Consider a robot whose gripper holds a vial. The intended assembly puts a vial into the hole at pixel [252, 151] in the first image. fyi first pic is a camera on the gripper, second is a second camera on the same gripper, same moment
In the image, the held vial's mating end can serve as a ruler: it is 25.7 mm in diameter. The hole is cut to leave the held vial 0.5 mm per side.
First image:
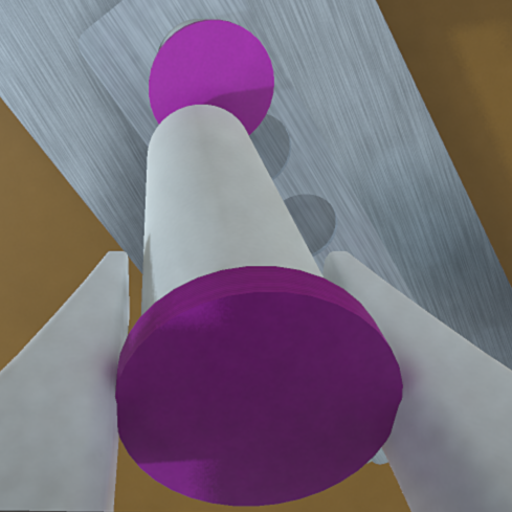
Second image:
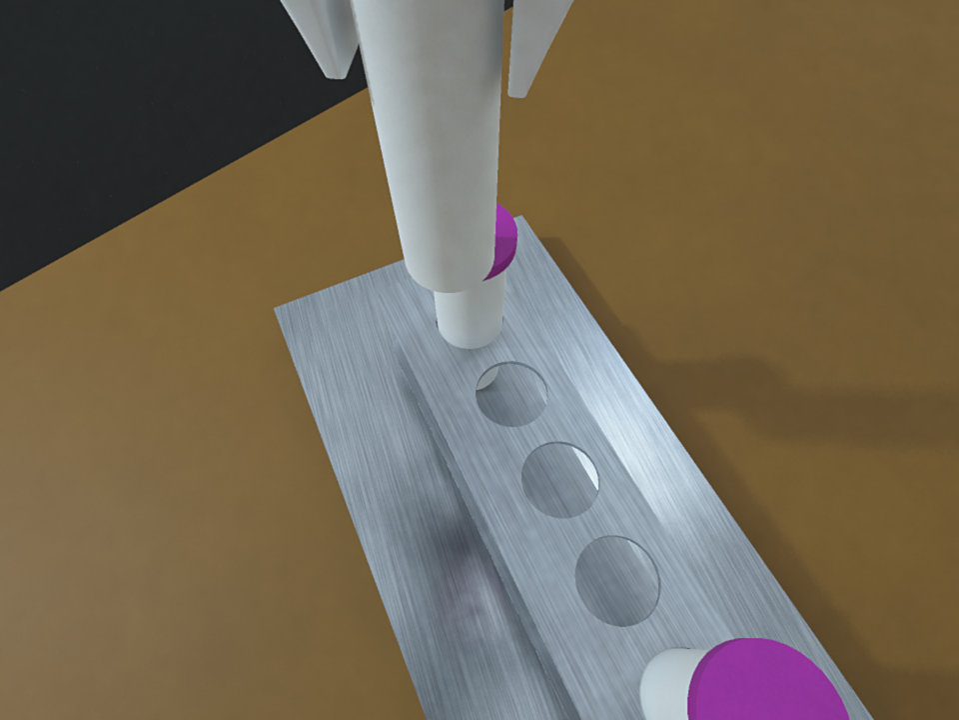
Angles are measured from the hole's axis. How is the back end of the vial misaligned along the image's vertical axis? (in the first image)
Tilted down

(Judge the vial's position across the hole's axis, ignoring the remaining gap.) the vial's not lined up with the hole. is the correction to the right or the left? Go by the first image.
to the right

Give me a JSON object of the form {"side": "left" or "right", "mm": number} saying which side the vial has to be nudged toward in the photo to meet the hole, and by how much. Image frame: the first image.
{"side": "right", "mm": 23.4}

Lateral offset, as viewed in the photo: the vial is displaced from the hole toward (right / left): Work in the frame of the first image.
Left

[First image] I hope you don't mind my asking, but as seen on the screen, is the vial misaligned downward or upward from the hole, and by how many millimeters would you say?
Upward, 13.7 mm

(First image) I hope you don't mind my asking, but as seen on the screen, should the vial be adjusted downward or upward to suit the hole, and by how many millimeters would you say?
Downward, 13.7 mm
